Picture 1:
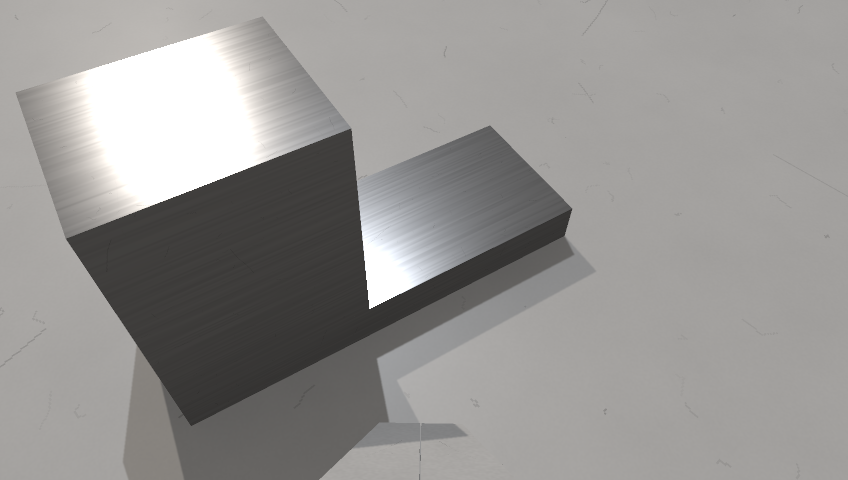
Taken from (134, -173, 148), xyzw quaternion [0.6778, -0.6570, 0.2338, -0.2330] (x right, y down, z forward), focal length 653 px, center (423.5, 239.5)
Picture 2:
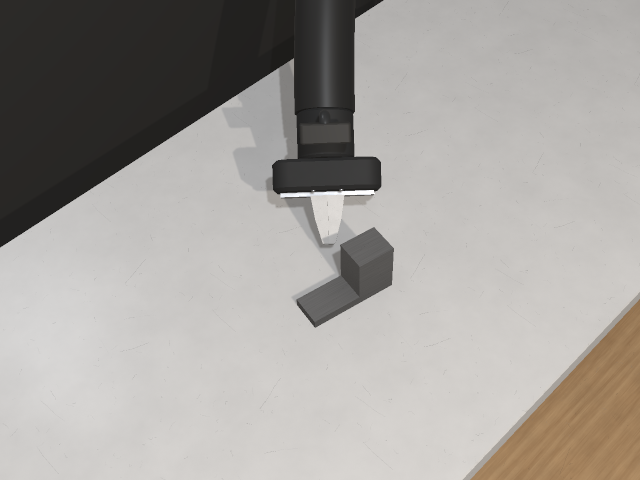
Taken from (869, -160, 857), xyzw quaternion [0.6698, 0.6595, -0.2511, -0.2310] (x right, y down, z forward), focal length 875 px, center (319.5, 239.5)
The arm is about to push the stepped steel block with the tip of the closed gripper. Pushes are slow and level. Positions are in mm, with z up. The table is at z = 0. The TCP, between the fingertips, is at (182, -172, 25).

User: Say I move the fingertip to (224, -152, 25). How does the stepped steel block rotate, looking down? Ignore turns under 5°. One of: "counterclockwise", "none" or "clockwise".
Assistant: counterclockwise
